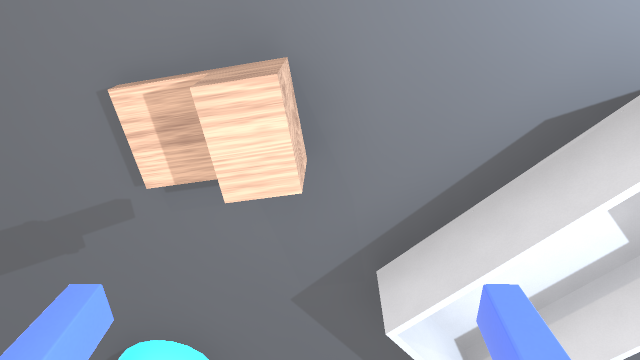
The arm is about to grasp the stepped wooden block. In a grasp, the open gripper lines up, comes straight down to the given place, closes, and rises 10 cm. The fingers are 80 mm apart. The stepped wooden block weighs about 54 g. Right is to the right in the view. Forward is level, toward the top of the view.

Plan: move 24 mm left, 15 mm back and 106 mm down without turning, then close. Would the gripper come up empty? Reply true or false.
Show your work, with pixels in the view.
Open fingertips: [177, 164] and [347, 163]
Their height above the table: 19 mm
Way in: clear.
The fingers overlap it by 18 mm from their tips.
Width at the pads: 35 mm
Once gripped, the pads press on it about 5° from head-on.
Weight: about 54 g
Center of mass: [234, 129], 21 mm horizontally from the middle of where it's gripped
The pads can hold that.
Answer: false
